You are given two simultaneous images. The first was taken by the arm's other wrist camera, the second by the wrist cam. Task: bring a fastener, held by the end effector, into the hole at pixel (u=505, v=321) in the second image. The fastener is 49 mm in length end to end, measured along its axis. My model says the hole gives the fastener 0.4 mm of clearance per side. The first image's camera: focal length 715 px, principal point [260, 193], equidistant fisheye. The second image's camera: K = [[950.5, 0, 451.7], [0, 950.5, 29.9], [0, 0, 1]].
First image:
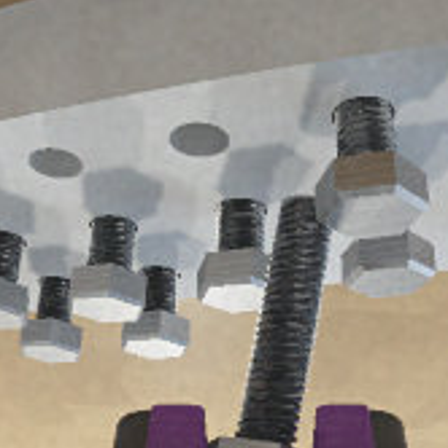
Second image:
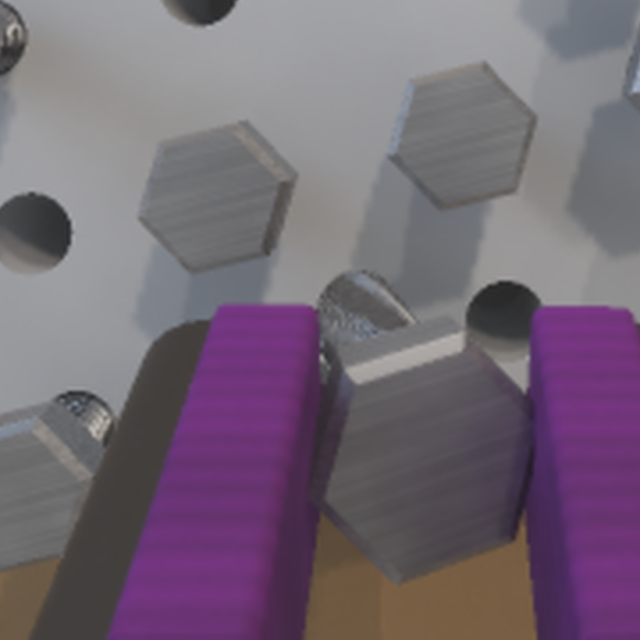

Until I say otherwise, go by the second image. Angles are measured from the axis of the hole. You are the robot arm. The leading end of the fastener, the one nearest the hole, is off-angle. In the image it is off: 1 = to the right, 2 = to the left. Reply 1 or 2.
2
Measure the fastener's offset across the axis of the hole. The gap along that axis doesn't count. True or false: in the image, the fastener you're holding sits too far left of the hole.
True
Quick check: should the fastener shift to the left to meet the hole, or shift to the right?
It should shift to the right.
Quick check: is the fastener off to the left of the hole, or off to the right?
It's off to the left.
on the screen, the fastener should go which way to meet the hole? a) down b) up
a
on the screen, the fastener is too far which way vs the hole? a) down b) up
b
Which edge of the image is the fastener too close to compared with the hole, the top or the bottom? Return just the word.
top
